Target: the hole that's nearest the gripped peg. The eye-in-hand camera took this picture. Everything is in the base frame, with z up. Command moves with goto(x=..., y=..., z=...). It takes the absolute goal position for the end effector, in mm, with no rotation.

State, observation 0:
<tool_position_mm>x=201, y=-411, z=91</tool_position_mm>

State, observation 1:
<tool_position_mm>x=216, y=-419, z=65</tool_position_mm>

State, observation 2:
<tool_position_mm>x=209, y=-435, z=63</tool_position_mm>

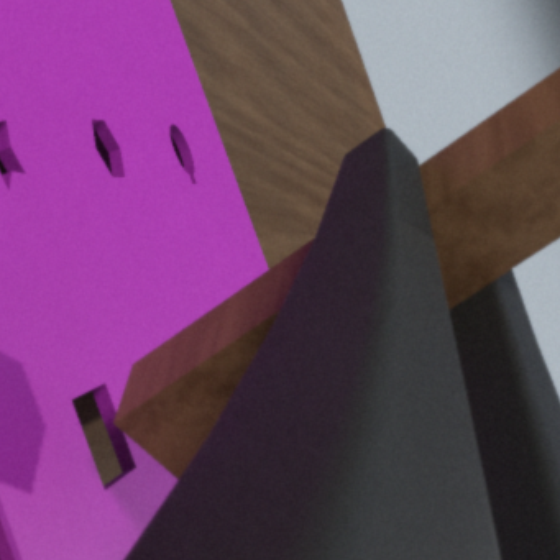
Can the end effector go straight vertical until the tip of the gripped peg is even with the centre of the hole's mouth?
goto(x=209, y=-435, z=55)
